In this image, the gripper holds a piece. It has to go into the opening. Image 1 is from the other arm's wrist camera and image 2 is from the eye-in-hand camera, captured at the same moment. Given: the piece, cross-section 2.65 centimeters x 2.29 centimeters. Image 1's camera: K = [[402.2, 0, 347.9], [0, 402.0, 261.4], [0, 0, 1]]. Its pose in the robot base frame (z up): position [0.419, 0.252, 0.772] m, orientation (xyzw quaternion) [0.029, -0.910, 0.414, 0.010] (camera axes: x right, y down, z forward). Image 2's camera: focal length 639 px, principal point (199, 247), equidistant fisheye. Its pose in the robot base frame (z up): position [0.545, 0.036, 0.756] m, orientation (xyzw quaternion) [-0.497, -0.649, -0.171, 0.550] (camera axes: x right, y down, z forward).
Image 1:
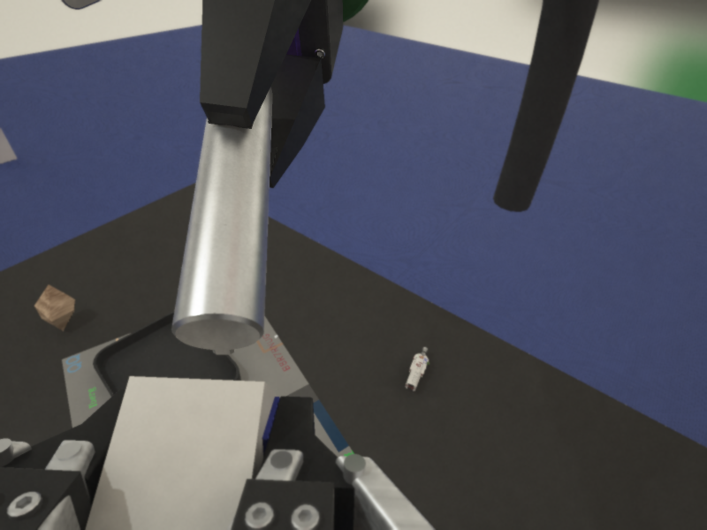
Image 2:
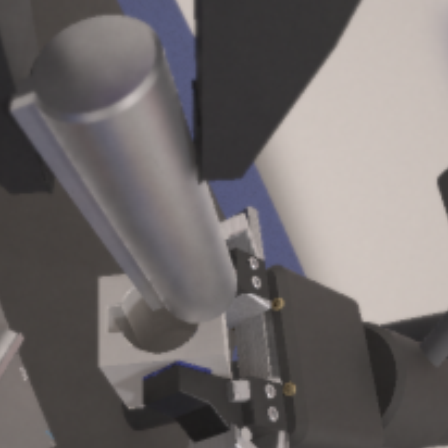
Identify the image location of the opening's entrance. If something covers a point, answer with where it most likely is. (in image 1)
(220, 393)
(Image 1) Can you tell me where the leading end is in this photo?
(218, 335)
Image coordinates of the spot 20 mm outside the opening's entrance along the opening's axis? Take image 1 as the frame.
(233, 324)
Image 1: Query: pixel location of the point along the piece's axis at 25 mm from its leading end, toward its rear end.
(226, 254)
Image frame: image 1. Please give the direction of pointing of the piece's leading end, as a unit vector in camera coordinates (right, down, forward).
[0.08, 0.85, -0.53]
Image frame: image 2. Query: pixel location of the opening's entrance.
(159, 313)
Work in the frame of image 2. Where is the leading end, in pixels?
(199, 287)
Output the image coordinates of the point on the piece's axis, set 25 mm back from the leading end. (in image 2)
(183, 253)
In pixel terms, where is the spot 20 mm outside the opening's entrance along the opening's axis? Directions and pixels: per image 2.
(148, 283)
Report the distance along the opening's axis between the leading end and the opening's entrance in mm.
12.1 mm
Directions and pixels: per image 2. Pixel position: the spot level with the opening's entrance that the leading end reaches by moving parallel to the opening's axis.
(203, 305)
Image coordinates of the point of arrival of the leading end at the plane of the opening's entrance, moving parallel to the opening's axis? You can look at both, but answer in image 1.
(209, 383)
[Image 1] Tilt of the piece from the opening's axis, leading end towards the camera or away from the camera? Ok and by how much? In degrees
6.1 degrees towards
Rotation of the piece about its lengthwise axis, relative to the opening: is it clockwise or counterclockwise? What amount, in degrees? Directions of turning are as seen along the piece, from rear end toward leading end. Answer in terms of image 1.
10.4 degrees counterclockwise
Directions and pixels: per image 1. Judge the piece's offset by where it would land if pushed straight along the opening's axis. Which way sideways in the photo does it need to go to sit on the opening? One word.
right
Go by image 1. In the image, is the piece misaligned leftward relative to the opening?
Yes
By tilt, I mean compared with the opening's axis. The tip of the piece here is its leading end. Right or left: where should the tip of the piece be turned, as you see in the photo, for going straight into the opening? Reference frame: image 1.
left
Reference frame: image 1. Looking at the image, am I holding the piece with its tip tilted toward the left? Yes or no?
No
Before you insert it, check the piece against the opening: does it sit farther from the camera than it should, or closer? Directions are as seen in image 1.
Closer
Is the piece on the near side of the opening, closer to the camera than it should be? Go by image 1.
Yes
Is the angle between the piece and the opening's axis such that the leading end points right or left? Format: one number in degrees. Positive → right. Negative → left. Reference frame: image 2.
5.4
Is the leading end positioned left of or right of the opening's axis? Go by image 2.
right
